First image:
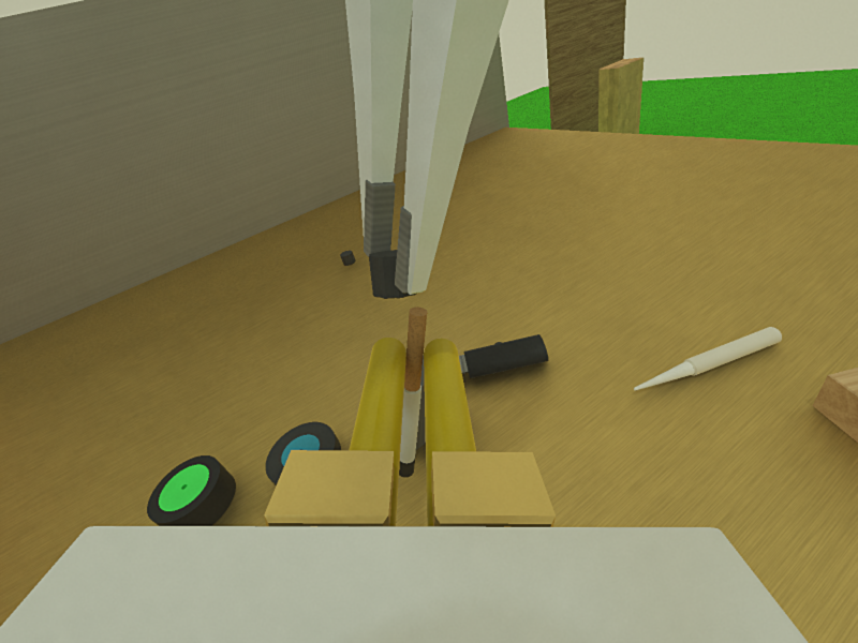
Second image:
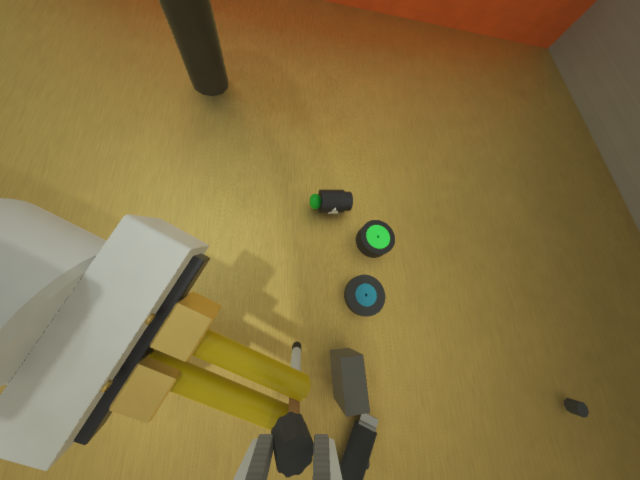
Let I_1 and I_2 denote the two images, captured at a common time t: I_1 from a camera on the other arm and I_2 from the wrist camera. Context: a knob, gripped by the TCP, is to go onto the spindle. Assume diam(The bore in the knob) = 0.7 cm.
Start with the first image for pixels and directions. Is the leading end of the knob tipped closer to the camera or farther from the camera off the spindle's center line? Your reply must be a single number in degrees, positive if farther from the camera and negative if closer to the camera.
-14.5
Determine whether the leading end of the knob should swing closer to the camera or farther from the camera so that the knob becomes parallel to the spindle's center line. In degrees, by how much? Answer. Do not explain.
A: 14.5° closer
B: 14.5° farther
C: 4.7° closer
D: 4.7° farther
B
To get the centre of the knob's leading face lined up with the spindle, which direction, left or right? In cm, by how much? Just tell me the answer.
Right, 0.80 cm
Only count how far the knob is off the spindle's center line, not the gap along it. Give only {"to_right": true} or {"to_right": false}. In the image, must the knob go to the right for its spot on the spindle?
{"to_right": true}
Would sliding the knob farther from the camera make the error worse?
No
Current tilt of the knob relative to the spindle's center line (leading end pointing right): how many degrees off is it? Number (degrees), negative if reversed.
8.2
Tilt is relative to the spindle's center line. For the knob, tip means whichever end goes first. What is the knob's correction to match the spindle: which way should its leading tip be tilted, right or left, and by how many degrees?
Left, 8.2 degrees
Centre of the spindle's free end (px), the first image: [418, 311]
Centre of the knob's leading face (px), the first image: [396, 292]
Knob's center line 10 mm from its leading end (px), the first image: [393, 263]
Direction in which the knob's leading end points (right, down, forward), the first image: [0.07, 0.95, 0.30]
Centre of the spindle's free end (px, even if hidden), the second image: [293, 431]
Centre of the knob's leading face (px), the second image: [288, 429]
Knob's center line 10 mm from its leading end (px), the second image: [293, 448]
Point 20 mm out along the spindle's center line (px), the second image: [291, 472]
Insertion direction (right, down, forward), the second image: [-0.08, -0.01, 1.00]
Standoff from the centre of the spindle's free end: 1.09 cm
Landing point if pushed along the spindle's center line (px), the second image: [289, 411]
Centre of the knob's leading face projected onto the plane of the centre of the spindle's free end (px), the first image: [395, 320]
